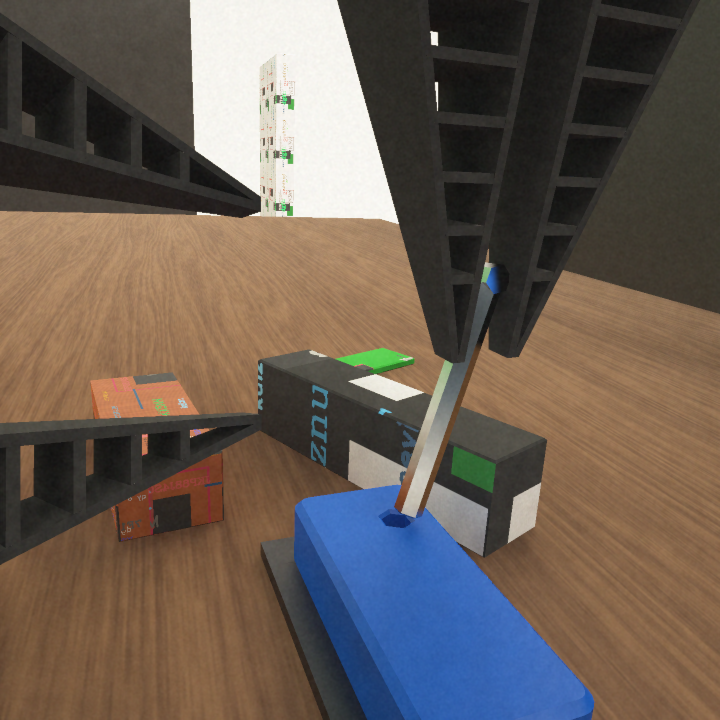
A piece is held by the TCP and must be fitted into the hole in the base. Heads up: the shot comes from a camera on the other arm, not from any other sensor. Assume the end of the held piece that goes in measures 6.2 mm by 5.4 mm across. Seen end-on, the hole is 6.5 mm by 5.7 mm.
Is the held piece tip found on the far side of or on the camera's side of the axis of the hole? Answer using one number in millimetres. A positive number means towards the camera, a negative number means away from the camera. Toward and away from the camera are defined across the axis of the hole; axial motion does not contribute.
2

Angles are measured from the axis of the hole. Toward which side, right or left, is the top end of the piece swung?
right

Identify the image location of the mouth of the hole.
(396, 518)

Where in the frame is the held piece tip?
(407, 513)

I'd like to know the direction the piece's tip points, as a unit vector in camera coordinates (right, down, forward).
[-0.32, 0.95, 0.07]

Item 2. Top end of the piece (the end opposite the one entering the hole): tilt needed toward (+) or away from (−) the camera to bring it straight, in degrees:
14°

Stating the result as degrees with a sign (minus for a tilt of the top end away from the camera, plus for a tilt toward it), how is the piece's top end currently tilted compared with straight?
-14°

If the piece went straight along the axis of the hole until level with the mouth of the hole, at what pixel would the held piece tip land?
(406, 524)

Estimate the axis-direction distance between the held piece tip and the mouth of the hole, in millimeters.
3 mm
